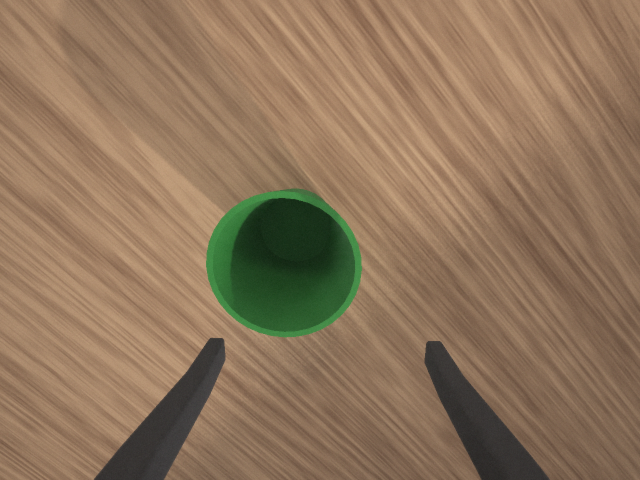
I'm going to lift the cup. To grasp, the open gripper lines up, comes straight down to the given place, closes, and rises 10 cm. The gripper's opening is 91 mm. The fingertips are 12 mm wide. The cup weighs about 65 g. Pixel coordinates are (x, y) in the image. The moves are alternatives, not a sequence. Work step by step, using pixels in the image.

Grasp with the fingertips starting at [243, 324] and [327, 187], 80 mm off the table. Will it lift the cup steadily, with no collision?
Way in: clear.
The fingers overlap it by 4 mm from their tips.
Width at the pads: 80 mm
Once gripped, the pads press on it head-on.
Weight: about 65 g
Center of mass: [291, 243], 4 mm horizontally from the middle of where it's gripped
The pads can hold that.
Answer: Yes.

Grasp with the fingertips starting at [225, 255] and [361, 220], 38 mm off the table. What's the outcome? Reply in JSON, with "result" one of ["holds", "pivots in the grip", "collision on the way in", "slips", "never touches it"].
Way in: clear.
The fingers overlap it by 46 mm from their tips.
Width at the pads: 77 mm
Once gripped, the pads press on it about 5° from head-on.
Weight: about 65 g
Center of mass: [291, 243], 3 mm horizontally from the middle of where it's gripped
The pads can hold that.
Answer: {"result": "holds"}

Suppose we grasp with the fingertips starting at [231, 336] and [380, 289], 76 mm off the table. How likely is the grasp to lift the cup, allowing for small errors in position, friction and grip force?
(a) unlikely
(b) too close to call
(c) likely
Way in: clear.
The fingers overlap it by 8 mm from their tips.
They meet a corner or a slope.
That's too steep for friction to hold.
Answer: a

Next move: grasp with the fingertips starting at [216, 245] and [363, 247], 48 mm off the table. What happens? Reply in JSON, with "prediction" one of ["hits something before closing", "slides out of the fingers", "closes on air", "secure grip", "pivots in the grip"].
Way in: clear.
The fingers overlap it by 37 mm from their tips.
Width at the pads: 78 mm
Once gripped, the pads press on it about 5° from head-on.
Weight: about 65 g
Center of mass: [291, 243], 1 mm horizontally from the middle of where it's gripped
The pads can hold that.
Answer: {"prediction": "secure grip"}

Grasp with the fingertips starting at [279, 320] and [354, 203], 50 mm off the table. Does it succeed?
Way in: clear.
The fingers overlap it by 35 mm from their tips.
Width at the pads: 73 mm
Once gripped, the pads press on it about 20° from head-on.
Weight: about 65 g
Center of mass: [291, 243], 19 mm horizontally from the middle of where it's gripped
The pads can hold that.
Answer: Yes

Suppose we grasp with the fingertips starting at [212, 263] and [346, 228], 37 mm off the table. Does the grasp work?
Way in: a finger hits the cup at [349, 241].
Answer: No.

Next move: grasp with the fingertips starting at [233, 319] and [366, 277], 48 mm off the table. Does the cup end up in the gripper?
Way in: clear.
The fingers overlap it by 36 mm from their tips.
They meet a corner or a slope.
That's too steep for friction to hold.
Answer: No

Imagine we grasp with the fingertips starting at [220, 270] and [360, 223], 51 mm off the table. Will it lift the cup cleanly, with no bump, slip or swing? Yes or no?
Way in: clear.
The fingers overlap it by 33 mm from their tips.
Width at the pads: 78 mm
Once gripped, the pads press on it about 5° from head-on.
Weight: about 65 g
Center of mass: [291, 243], 3 mm horizontally from the middle of where it's gripped
The pads can hold that.
Answer: Yes
